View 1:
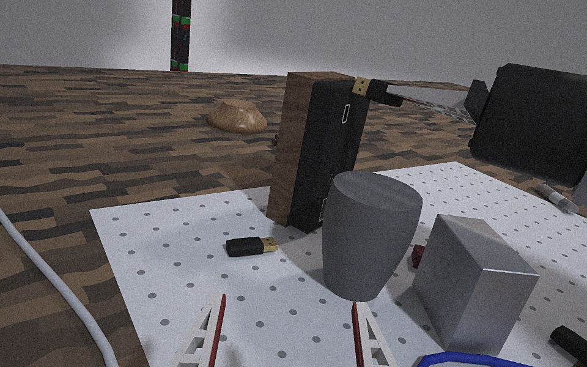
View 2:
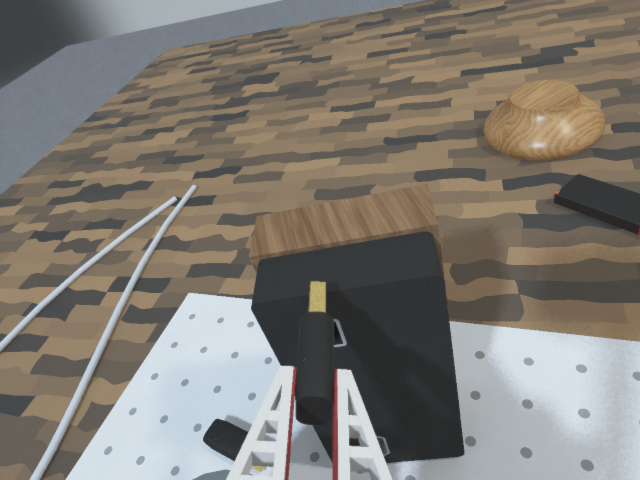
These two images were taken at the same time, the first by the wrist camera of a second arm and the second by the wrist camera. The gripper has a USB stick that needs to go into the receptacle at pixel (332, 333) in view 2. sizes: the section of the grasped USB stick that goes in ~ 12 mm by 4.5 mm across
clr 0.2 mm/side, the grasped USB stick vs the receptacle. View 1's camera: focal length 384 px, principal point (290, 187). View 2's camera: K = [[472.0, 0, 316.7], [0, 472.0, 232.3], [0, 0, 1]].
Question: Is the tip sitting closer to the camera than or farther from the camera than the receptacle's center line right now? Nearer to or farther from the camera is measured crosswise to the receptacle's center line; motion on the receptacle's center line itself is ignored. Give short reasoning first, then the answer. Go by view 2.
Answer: View 2: tip at (317, 294), receptacle at (332, 333)
View 1: tip at (355, 85), receptacle at (345, 113)
Let g be the gap along the axis, d the offset away from view 2's camera, and s the offset to the right in view 2
s ≈ -4.9 mm
In view 2 it looks -11.2 mm out along the axis: 0.8 g + 0.6 d + 0.01 s = -11.2
In view 1 it looks -21.7 mm across the axis (down is positive): 1.0 d + 0.01 s = -21.7
Solving: g = 2.3 mm, d = -21.7 mm
So: Closer
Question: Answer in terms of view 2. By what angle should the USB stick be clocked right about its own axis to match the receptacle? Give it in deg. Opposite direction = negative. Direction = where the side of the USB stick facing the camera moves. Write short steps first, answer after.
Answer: Across its tip, its midline runs from (309, 294) to (324, 295)
Matched to the receptacle, that would run from (309, 296) to (324, 293)
So it's rolled about 18° right
So: -18
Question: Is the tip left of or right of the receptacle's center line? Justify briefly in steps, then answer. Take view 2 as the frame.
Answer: Tip at (317, 294), receptacle at (332, 333)
Gap along the axis ≈ 2.3 mm
Pushed straight in, it lands at (317, 289)
Its miss has a component of 15.7 px left
Scale that way ≈ 3.17 px/mm
Offset = 15.7 / 3.17 = 5.0 mm
So: Left
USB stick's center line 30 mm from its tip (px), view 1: (393, 95)
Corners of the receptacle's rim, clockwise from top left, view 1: (346, 105), (349, 105), (345, 121), (342, 121)
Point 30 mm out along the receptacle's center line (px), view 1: (381, 125)
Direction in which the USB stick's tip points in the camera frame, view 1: [-0.78, -0.37, 0.50]
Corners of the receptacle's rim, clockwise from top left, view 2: (320, 323), (335, 321), (343, 343), (329, 345)
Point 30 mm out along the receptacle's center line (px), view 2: (332, 420)
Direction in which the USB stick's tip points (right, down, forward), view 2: [0.02, -0.65, 0.76]
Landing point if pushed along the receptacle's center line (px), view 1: (352, 84)
